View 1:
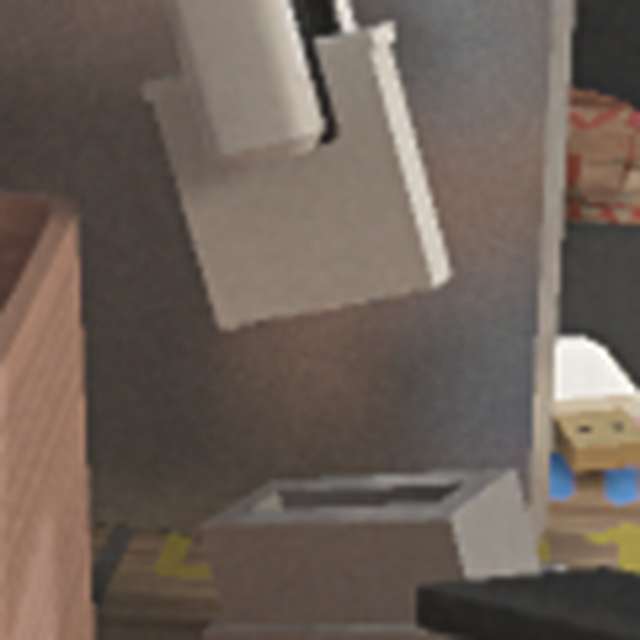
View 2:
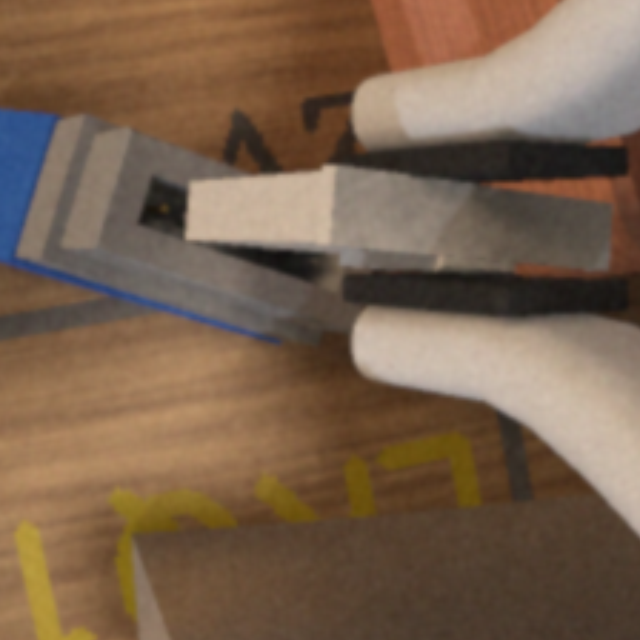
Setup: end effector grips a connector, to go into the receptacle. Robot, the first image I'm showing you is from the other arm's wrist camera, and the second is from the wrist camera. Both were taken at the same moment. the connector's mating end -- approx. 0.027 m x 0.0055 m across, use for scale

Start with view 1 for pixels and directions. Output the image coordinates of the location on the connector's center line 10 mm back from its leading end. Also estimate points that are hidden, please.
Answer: [310, 219]
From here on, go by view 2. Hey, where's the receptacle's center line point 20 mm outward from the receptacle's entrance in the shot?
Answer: [328, 236]
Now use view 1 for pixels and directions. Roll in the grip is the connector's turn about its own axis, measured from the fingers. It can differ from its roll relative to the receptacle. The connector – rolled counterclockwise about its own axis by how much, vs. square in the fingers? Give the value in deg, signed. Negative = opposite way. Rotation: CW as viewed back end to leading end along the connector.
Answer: -5.1
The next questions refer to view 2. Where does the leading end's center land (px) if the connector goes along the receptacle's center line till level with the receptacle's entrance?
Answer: [216, 223]
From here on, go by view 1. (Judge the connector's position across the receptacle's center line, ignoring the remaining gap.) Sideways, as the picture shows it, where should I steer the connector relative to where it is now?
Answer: Further left
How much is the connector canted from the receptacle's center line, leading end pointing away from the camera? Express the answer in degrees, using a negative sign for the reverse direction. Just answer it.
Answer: -0.4
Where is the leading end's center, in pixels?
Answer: [334, 303]
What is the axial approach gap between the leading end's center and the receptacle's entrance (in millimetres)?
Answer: 23.3 mm
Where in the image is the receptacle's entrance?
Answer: [354, 497]
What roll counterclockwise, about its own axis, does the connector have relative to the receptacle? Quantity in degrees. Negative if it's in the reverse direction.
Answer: 12.6
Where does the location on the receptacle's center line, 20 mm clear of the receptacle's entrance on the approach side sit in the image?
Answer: [312, 334]
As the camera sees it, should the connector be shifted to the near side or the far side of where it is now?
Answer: the far side
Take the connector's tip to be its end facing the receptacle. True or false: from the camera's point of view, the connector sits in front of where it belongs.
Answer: True
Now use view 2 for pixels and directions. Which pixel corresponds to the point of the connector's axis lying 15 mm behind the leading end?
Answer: [389, 222]
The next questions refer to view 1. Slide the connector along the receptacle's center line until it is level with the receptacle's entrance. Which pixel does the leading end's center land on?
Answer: [384, 496]
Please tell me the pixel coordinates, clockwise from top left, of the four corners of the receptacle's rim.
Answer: [247, 510], [277, 491], [465, 483], [438, 503]
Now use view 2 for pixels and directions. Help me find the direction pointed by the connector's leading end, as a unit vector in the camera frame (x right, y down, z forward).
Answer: [-0.56, 0.00, 0.83]
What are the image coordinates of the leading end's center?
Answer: [309, 223]
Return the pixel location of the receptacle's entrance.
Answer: [247, 235]
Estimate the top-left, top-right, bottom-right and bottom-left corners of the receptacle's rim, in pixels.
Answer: [152, 174], [349, 246], [337, 292], [137, 224]
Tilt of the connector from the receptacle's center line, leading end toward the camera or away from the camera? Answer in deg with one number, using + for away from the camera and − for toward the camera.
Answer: -1.2
